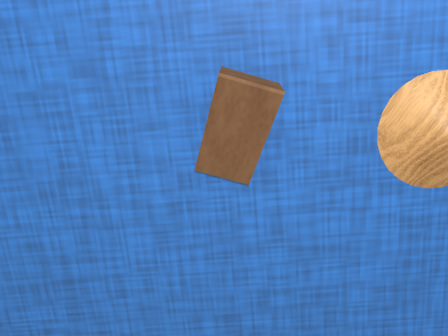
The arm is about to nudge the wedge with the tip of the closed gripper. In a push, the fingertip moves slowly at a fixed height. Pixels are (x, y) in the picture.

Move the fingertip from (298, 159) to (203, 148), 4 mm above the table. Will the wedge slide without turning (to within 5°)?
No
